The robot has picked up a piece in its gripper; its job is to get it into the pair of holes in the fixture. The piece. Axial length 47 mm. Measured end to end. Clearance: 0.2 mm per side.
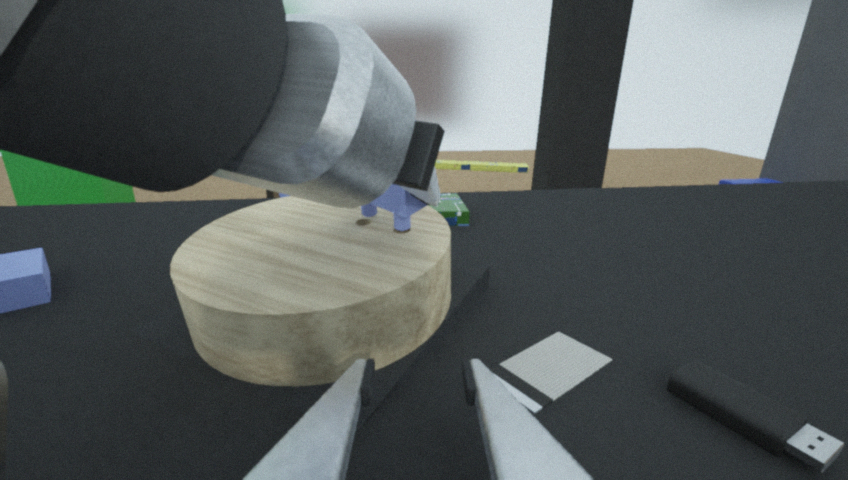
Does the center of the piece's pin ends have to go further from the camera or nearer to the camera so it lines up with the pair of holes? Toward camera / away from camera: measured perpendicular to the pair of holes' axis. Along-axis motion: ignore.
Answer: nearer

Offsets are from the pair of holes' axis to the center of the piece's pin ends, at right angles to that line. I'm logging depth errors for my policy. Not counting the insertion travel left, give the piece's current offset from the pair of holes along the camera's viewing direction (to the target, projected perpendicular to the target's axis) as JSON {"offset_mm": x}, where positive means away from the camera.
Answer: {"offset_mm": 3.3}

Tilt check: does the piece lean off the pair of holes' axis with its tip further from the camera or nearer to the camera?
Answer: further

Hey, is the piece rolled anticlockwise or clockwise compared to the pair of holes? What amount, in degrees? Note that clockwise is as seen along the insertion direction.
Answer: 11° clockwise

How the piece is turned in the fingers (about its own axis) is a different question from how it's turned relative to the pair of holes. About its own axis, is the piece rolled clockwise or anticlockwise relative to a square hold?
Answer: clockwise

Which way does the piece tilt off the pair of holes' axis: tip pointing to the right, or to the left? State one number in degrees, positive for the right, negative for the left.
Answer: 0

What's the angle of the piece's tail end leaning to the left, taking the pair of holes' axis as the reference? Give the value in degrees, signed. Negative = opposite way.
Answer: 0

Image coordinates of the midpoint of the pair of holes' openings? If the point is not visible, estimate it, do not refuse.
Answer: [382, 225]

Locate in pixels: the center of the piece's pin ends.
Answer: [385, 220]

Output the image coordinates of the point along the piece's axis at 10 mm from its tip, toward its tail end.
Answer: [384, 200]

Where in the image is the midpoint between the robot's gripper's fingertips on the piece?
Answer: [387, 189]

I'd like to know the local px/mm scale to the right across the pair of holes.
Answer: 2.2

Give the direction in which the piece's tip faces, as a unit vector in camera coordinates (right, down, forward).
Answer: [0.02, 0.85, 0.53]

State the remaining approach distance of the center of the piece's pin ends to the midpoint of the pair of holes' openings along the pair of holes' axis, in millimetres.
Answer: 1.2 mm

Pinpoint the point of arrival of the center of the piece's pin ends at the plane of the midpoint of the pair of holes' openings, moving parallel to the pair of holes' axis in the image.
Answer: [385, 222]

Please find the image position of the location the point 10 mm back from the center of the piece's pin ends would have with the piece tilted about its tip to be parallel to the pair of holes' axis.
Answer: [384, 199]

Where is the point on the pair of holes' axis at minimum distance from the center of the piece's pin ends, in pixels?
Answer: [382, 223]
